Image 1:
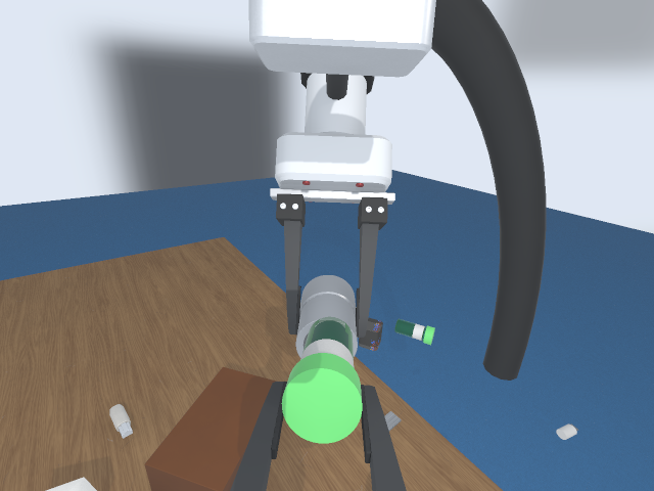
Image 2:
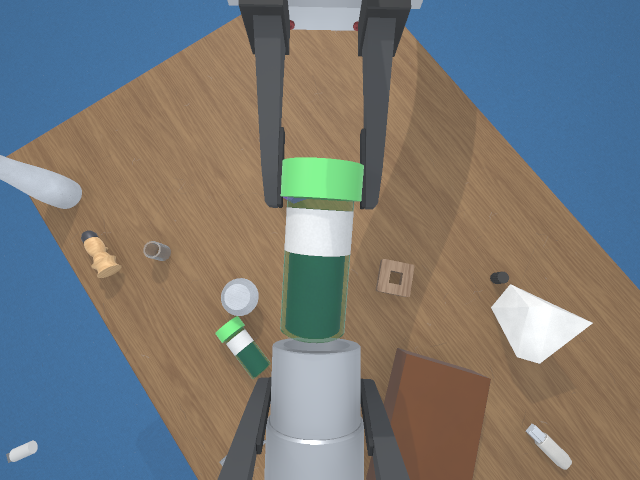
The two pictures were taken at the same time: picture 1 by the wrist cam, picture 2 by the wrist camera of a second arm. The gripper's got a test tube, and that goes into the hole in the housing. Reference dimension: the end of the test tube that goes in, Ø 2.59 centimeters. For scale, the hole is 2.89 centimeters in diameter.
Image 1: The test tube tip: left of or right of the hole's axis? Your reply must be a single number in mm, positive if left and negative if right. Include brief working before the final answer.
Tip at (330, 337), hole at (326, 345)
Gap along the axis ≈ 7.1 mm
Pushed straight in, it lands at (330, 330)
Its miss has a component of 3.4 px right
Scale that way ≈ 1.65 px/mm
Offset = 3.4 / 1.65 = 2.1 mm
Answer: -2.1

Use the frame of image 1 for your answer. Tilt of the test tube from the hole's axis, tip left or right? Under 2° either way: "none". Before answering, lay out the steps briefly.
Tip at (330, 337)
50 mm back along its center line: (324, 383)
If it were straight, that would be at (329, 406)
The difference has a component of 5.1 px left
At about 2.28 px/mm, that's 5.1 / 2.28 = 2.2 mm
Its rear end leans asin(2.2 / 50) = 3° that way, so its tip points right
Answer: right

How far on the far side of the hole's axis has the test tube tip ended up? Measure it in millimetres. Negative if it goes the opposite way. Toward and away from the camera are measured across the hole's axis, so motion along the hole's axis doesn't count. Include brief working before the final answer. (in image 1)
Image 1: tip at (330, 337), hole at (326, 345)
Image 2: tip at (312, 331), hole at (316, 344)
Let g be the gap along the axis, d the offset away from image 1's camera, and s the offset to the right in image 1
s ≈ 2.0 mm
In image 1 it looks -4.6 mm out along the axis: 0.6 g + 0.8 d - 0.01 s = -4.6
In image 2 it looks 5.0 mm out along the axis: 0.98 g + 0.18 d = 5.0
Solving: g = 7.1 mm, d = -11.1 mm
Answer: -11.1

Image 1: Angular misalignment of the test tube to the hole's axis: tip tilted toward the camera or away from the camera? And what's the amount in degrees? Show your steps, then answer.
If it were straight, the test tube would be seen about 36° from end-on
It's seen about 23° from end-on
Its rear end leans 36 - 23 = 13° toward the camera, so its tip points away from the camera
Answer: away, 13°
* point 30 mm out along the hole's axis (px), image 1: (325, 381)
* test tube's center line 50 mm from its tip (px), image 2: (320, 207)
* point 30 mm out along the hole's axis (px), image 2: (317, 274)
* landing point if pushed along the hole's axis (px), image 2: (311, 349)
